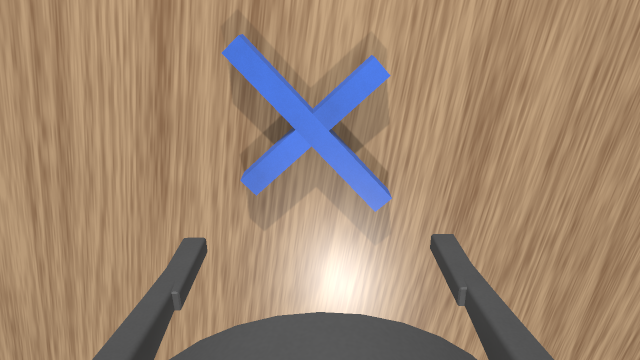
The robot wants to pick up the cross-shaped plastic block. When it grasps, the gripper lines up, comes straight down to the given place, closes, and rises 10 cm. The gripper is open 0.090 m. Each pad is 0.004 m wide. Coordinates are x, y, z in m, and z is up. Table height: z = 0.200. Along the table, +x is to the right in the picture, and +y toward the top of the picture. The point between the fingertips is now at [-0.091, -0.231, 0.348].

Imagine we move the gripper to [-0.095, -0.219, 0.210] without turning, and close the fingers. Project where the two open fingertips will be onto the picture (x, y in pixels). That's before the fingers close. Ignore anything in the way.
[246, 129] and [376, 127]

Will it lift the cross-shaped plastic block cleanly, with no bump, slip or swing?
Yes.

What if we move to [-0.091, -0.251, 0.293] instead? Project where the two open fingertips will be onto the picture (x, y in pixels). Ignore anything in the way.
[234, 224] and [401, 222]

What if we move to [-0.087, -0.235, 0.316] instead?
[232, 219] and [422, 216]
